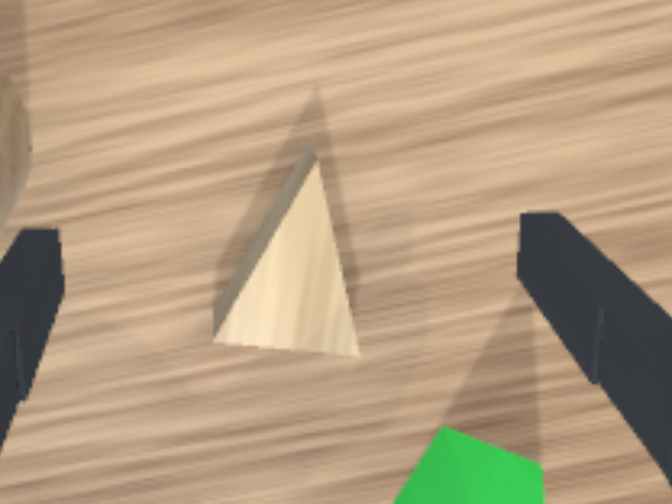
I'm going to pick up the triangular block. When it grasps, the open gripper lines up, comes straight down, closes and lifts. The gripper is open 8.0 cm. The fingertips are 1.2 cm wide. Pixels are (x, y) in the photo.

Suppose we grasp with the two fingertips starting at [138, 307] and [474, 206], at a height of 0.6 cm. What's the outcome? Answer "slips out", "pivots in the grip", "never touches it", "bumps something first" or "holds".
holds
